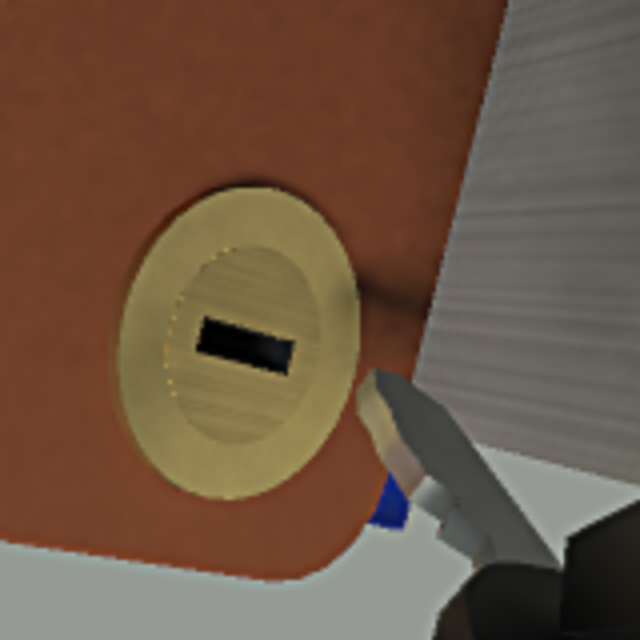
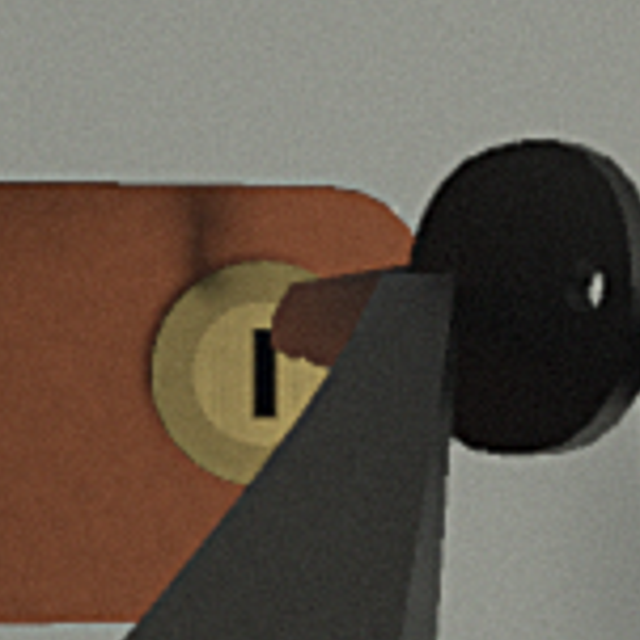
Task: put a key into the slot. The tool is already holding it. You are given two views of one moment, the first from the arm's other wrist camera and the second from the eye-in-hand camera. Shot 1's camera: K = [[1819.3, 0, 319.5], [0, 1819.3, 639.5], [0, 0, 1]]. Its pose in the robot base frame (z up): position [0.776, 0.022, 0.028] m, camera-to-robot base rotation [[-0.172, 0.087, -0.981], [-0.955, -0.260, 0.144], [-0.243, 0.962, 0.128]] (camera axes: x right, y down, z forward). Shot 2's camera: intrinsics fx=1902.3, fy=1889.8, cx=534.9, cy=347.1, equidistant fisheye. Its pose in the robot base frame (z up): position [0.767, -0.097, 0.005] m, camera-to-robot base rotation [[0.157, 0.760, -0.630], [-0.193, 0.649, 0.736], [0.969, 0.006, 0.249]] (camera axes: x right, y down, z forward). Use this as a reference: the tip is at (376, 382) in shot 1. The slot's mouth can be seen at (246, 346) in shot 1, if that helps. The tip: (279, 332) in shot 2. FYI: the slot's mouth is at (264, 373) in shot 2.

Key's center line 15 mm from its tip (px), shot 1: (481, 528)
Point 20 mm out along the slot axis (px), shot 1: (434, 390)
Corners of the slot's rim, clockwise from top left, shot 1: (203, 315), (294, 341), (286, 375), (194, 351)
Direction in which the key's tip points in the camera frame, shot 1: [-0.46, -0.73, 0.51]
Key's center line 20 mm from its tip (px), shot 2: (418, 313)
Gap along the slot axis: 11 mm
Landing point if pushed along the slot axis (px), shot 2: (267, 340)
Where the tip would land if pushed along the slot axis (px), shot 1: (279, 359)

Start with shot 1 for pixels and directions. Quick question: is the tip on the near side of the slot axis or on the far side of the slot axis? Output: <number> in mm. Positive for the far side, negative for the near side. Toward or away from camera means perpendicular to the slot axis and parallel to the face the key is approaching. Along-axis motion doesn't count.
3

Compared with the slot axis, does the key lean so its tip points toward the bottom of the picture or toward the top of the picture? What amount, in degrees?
Up, 32°
